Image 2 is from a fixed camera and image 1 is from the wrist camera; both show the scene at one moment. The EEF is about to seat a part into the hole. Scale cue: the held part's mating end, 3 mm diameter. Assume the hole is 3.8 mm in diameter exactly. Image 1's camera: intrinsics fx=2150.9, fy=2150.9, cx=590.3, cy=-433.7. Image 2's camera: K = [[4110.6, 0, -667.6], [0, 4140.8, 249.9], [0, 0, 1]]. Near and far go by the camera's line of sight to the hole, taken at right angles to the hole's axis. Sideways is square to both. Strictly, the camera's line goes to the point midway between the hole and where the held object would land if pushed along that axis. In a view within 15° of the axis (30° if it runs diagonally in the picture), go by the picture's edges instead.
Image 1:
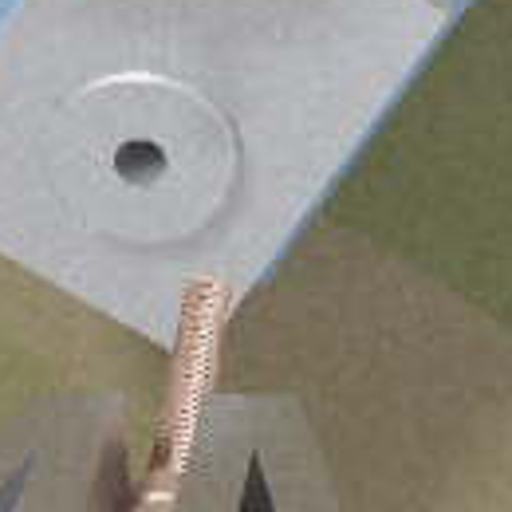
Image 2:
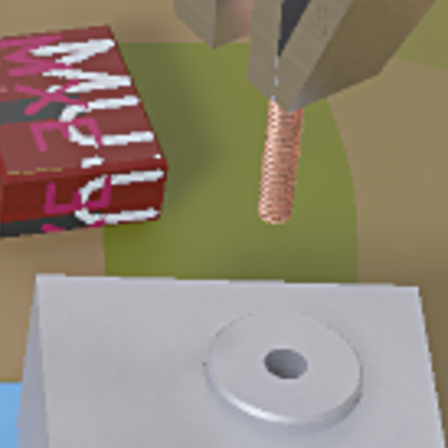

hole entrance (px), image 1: [140, 162]
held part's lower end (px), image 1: [207, 291]
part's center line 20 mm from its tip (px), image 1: [166, 506]
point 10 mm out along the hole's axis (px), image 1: [107, 245]
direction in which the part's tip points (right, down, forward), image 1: [-0.05, -0.28, 0.96]
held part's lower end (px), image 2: [274, 213]
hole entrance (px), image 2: [285, 363]
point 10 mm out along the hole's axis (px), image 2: [301, 282]
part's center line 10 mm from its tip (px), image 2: [284, 123]
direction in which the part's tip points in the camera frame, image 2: [0.06, 0.76, 0.65]
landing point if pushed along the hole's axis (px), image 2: [257, 307]
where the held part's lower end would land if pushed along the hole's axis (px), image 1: [238, 193]
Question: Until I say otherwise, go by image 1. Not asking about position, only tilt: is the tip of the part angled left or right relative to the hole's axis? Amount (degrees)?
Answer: left, 4°
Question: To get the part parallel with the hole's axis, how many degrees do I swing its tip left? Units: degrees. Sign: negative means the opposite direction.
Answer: -4
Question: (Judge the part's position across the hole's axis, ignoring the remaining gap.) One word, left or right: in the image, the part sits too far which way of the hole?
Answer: right
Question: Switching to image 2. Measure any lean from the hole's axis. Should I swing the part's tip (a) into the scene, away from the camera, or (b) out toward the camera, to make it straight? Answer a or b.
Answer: a
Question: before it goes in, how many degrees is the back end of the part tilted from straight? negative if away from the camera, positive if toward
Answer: -3°
